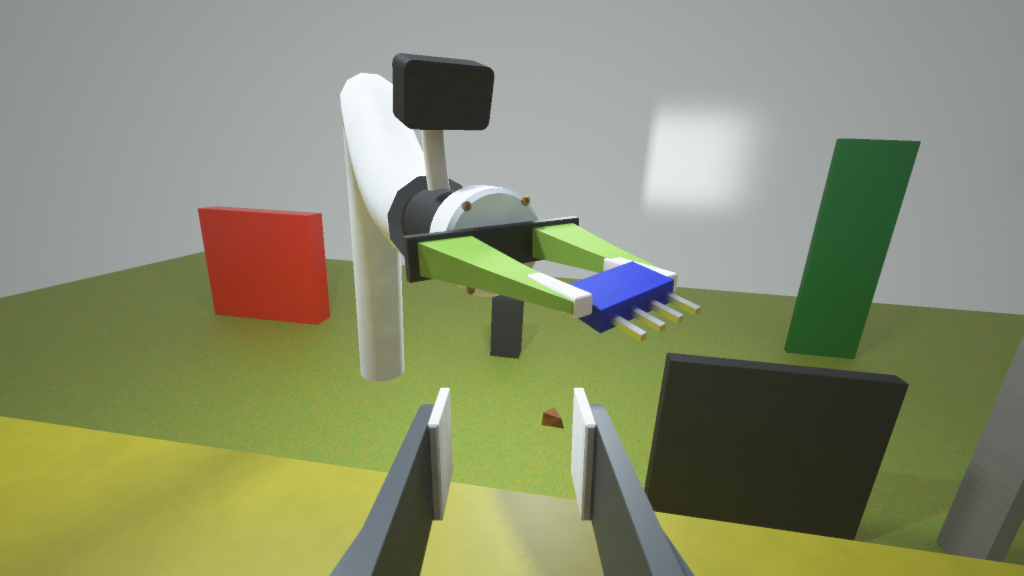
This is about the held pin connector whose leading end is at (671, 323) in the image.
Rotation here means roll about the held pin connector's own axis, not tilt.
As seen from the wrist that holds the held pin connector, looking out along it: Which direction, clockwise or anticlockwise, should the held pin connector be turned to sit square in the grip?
Anticlockwise

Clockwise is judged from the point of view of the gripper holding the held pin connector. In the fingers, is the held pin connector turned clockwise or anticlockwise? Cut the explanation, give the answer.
Clockwise
